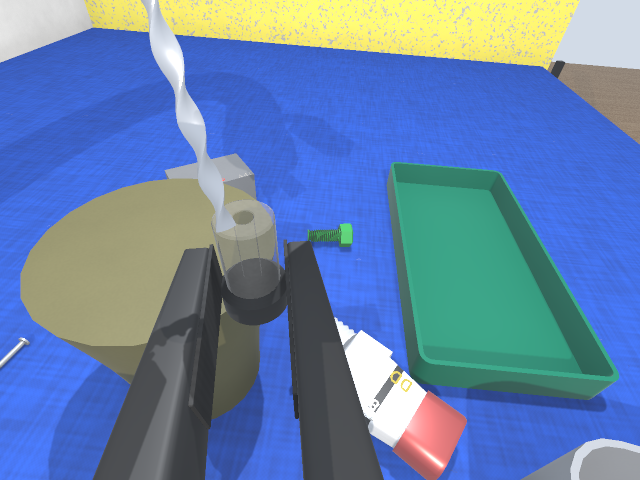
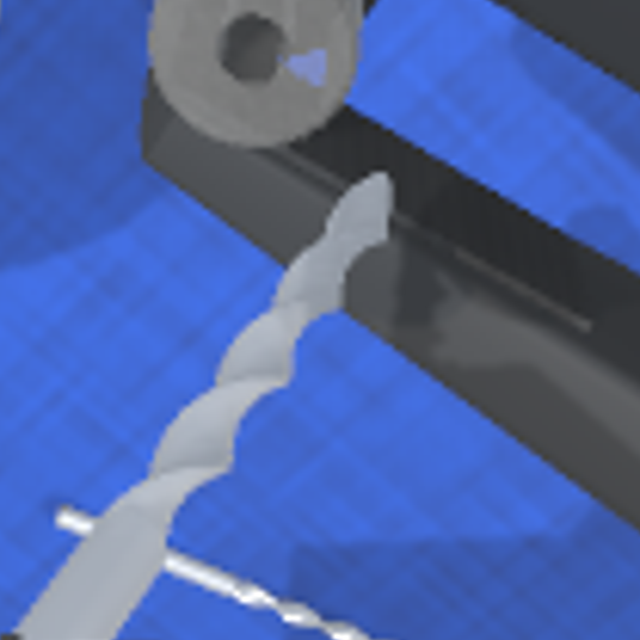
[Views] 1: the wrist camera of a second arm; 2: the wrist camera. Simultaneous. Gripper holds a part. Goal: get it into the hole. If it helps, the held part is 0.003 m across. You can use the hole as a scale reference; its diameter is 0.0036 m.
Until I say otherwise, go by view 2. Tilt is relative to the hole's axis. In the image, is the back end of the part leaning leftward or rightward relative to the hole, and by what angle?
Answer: Leftward, 15°
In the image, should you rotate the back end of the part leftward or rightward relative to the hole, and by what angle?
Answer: Rightward, 15°
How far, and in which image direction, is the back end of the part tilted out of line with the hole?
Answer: 15° to the left
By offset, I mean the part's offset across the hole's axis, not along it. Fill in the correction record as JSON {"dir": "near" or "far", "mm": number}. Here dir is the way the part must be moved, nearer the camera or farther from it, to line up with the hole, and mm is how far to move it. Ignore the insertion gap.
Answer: {"dir": "near", "mm": 5.0}
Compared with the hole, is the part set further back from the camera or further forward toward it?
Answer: Further back
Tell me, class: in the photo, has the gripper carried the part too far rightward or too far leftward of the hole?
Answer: It has carried it too far rightward.
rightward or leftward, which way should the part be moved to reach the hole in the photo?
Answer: leftward
